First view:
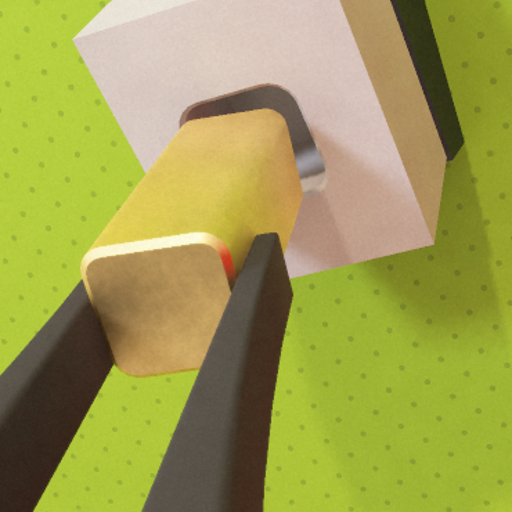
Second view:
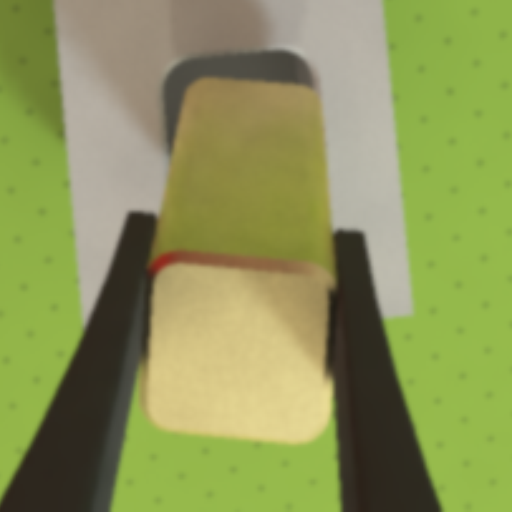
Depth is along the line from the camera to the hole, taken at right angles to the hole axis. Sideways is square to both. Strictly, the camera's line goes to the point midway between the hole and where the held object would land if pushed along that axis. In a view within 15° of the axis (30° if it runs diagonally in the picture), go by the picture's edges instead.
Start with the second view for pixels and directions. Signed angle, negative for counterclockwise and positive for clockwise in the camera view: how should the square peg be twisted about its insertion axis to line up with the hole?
-9°

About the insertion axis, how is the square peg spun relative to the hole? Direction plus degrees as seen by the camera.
CW 9°

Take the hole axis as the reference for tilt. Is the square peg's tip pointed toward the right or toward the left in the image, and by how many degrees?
Toward the right, 6°

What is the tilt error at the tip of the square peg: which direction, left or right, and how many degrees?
Right, 6°

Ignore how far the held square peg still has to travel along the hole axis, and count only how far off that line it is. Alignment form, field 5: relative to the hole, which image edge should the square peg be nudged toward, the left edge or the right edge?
Left edge

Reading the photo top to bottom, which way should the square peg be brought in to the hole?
Toward the top

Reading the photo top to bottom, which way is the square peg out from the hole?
Toward the bottom

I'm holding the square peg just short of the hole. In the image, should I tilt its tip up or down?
Down

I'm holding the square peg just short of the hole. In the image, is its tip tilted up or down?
Up
